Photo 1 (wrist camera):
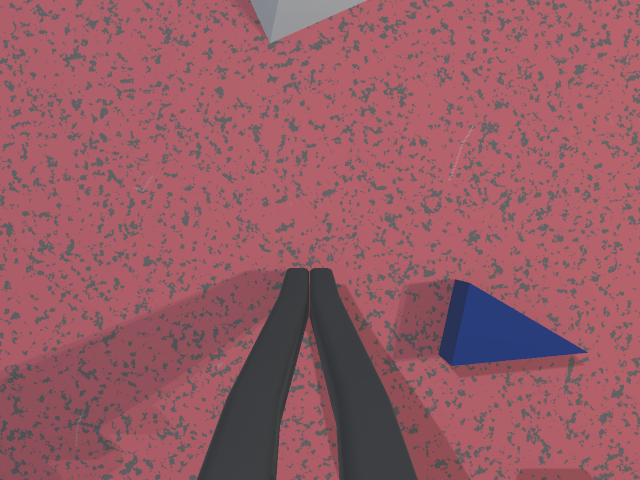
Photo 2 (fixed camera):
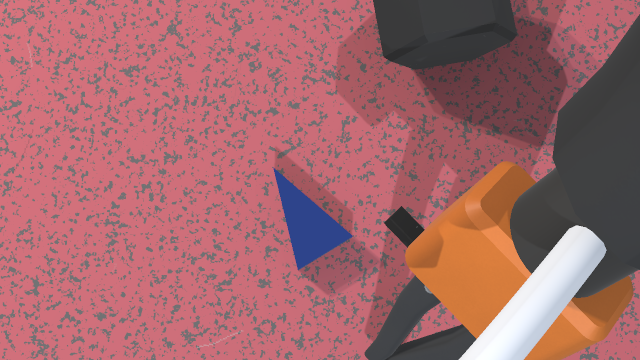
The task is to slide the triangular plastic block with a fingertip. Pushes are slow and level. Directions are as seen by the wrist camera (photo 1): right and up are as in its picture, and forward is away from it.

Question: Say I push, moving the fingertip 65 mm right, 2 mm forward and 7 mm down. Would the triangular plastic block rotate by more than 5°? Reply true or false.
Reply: true

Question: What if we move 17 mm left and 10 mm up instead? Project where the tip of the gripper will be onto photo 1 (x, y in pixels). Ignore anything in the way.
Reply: (265, 257)

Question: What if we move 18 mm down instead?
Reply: (309, 327)

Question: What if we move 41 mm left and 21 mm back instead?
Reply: (189, 287)
